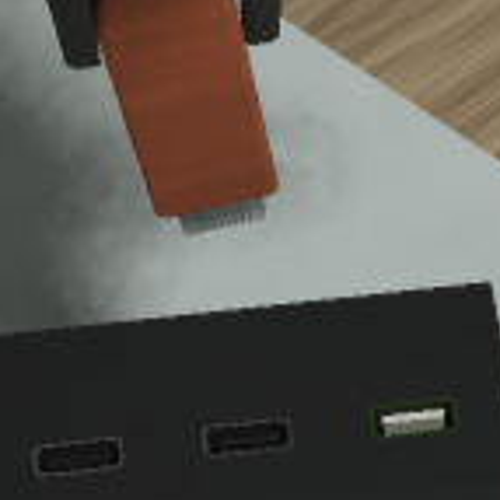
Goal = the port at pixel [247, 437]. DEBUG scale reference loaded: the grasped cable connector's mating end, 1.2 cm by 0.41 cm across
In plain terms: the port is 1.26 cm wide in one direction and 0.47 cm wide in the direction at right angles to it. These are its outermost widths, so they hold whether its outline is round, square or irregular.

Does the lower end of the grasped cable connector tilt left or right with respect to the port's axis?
right

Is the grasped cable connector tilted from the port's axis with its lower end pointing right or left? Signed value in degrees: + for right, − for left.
5.1

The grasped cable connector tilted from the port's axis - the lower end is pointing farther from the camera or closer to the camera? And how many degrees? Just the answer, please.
closer, 1.3 degrees

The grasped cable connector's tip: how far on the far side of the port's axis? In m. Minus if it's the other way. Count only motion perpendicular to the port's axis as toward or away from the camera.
0.0145

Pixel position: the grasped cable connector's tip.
(223, 217)

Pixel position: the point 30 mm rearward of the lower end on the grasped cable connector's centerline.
(181, 66)

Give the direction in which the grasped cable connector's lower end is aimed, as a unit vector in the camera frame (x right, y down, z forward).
[0.08, 0.49, 0.87]

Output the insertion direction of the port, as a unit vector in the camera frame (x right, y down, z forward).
[-0.01, 0.49, 0.87]

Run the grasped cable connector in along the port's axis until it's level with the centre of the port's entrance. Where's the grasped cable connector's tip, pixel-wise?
(243, 359)

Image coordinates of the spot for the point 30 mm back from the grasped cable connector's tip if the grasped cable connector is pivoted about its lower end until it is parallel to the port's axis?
(202, 67)
